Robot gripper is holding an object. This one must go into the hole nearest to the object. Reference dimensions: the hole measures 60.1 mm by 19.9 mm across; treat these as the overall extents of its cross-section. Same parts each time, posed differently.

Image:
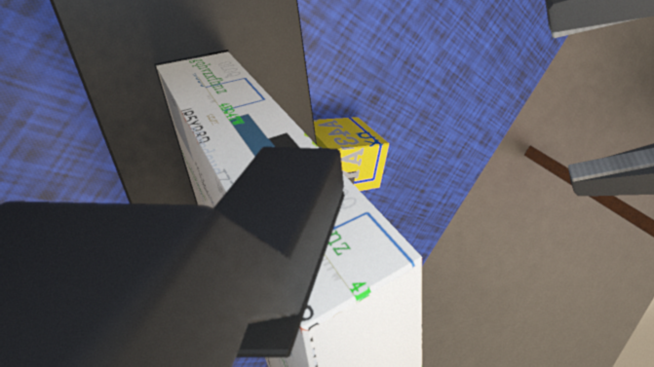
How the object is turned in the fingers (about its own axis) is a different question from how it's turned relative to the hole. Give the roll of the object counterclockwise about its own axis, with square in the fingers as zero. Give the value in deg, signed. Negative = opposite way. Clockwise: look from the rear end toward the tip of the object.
0
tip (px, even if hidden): [214, 140]

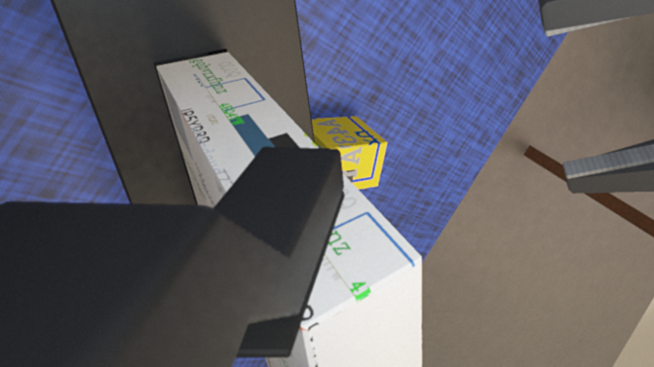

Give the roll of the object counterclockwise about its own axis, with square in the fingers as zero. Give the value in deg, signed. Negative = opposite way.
0
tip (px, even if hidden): [214, 141]

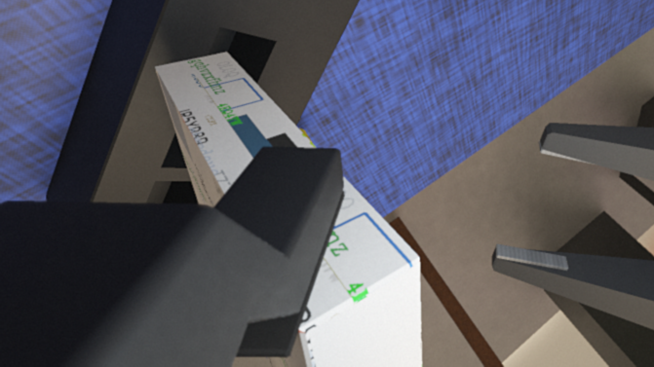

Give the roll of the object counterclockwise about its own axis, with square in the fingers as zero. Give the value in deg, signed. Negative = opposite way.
+1
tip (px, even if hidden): [214, 141]

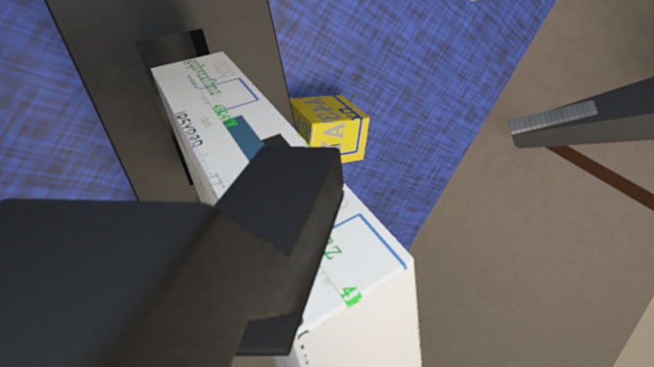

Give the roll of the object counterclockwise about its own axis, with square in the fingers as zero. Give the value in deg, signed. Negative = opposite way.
+3
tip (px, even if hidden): [214, 140]

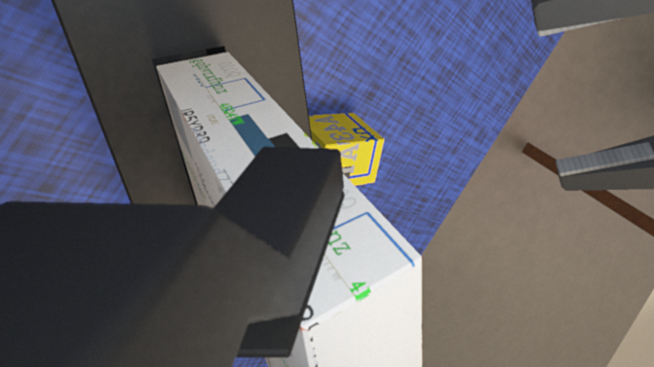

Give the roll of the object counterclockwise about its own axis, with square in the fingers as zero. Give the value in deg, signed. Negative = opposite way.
0
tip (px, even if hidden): [214, 141]

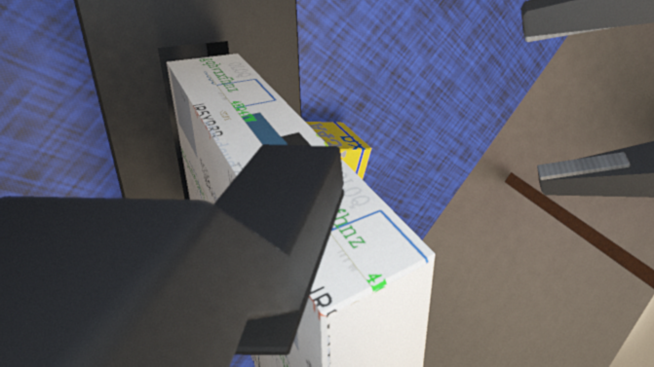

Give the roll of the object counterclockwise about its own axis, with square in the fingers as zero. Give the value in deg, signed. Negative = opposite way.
-5
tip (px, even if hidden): [214, 141]
